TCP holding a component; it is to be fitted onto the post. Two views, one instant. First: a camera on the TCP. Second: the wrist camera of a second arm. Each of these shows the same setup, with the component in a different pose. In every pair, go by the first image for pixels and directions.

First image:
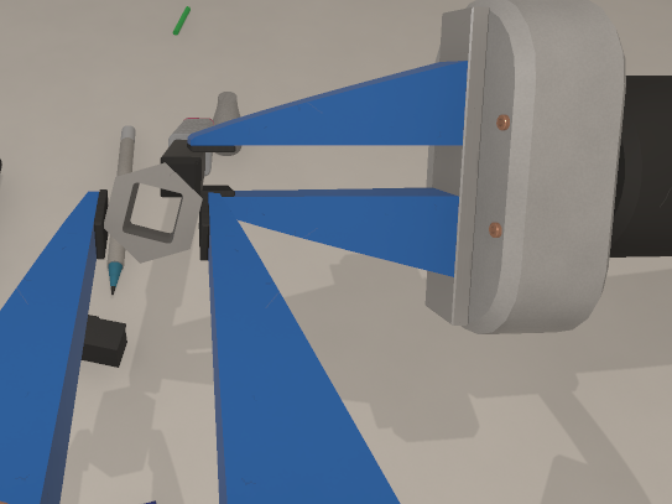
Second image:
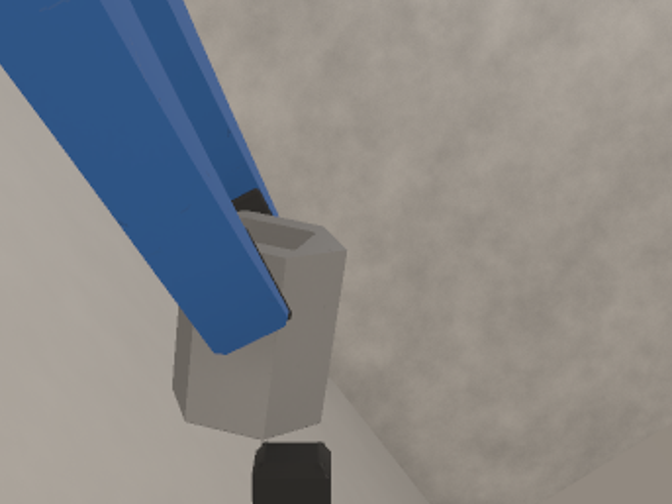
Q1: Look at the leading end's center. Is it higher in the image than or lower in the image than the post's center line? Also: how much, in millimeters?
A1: 7.9 mm lower
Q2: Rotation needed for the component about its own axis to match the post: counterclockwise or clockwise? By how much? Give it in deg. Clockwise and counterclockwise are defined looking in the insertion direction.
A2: 13.4° counterclockwise
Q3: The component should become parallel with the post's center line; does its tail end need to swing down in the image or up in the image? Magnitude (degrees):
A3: 8.2° down
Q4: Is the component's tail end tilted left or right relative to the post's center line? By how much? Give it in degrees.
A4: 3.7° right
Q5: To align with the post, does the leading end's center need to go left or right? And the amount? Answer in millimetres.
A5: 6.8 mm right
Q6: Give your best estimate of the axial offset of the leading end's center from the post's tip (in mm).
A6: 5.5

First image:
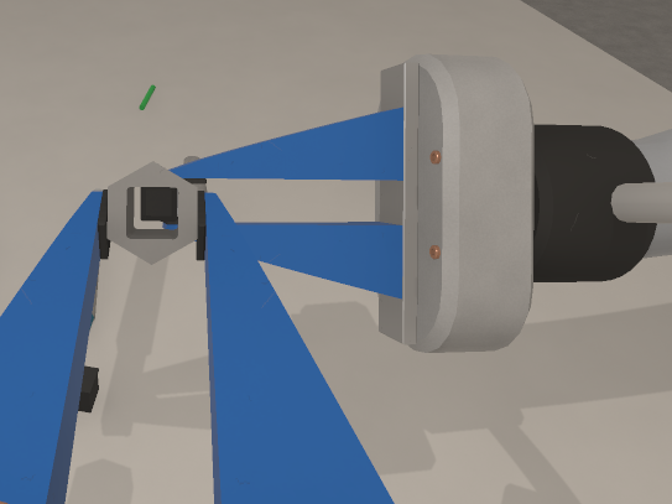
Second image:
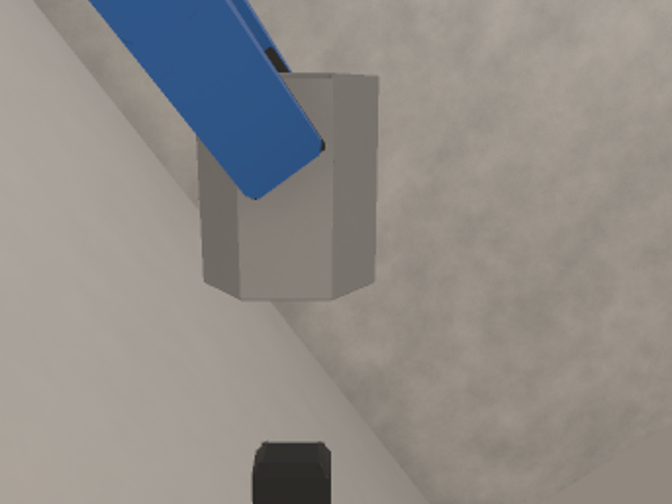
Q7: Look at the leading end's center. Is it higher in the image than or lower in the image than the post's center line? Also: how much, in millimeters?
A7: 0.0 mm
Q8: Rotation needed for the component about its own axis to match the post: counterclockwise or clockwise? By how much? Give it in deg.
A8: 0.0°
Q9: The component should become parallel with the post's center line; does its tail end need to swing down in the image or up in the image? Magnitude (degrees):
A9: 0.0°
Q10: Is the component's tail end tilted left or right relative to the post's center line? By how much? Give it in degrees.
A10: 0.0°
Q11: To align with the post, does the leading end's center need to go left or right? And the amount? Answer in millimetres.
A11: 0.0 mm
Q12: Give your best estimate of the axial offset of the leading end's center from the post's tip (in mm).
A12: 27.8

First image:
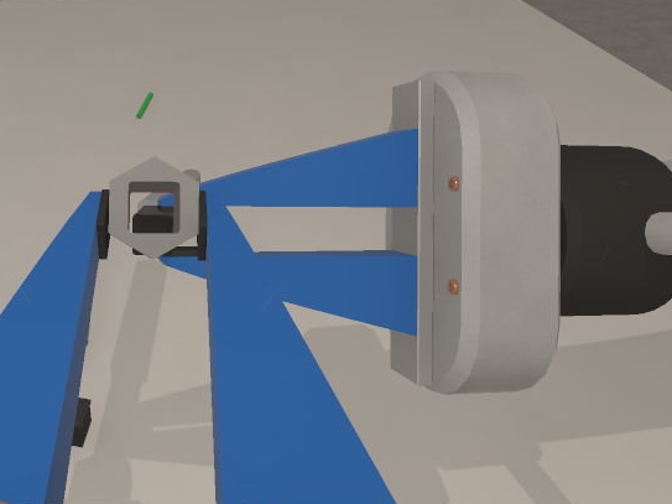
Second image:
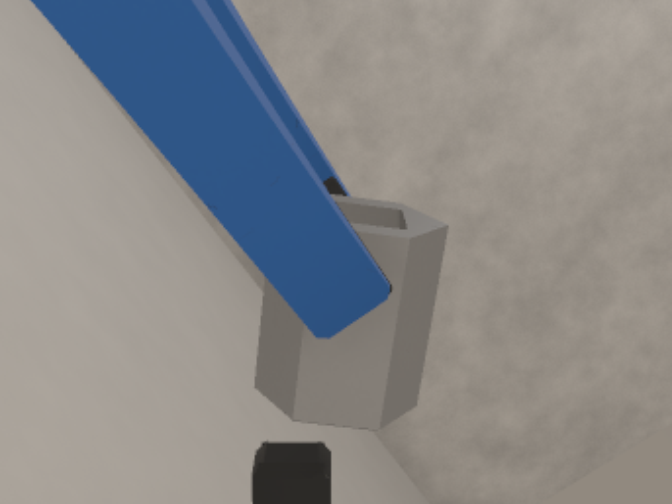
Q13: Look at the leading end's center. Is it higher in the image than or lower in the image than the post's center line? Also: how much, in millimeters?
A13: 7.1 mm higher
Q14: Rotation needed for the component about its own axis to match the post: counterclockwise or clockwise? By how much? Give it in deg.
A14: 0.0°
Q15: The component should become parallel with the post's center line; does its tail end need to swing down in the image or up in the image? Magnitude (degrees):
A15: 7.1° down
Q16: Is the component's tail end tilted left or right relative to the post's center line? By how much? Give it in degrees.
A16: 3.3° right
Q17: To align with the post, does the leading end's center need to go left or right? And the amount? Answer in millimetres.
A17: 0.2 mm left
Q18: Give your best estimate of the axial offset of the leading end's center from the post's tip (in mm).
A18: 9.3
